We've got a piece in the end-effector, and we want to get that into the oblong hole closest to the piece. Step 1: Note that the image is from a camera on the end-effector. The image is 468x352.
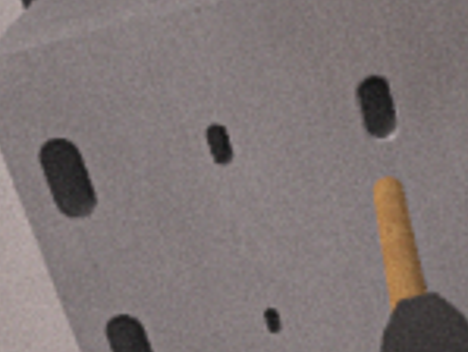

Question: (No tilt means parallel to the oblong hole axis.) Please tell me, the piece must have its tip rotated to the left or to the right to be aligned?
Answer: To the right.
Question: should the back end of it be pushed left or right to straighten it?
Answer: left
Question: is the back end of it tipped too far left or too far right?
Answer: right
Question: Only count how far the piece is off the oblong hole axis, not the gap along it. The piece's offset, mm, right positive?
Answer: 1.7 mm
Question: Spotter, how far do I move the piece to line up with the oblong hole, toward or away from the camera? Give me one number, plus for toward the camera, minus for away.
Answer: +7.8 mm
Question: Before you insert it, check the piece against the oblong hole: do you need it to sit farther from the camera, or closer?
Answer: Closer
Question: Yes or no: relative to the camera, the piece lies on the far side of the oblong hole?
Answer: Yes
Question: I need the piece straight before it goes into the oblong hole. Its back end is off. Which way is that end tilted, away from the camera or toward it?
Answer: Toward the camera.
